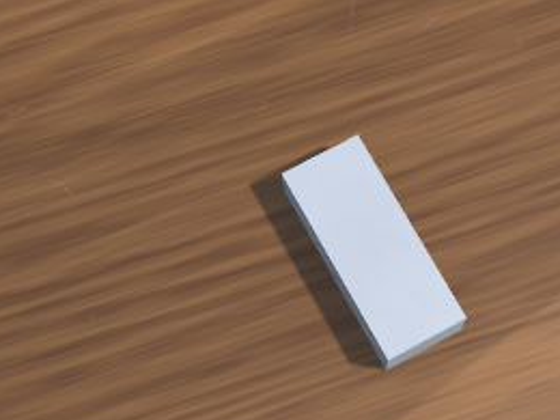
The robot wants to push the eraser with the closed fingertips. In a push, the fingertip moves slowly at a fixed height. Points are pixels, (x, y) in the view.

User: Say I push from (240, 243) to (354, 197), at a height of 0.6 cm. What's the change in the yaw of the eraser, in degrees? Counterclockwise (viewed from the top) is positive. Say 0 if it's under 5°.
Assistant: -48

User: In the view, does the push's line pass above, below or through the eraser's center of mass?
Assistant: Above it

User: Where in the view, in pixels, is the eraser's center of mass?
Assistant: (372, 252)

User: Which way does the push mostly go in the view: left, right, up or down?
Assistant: right
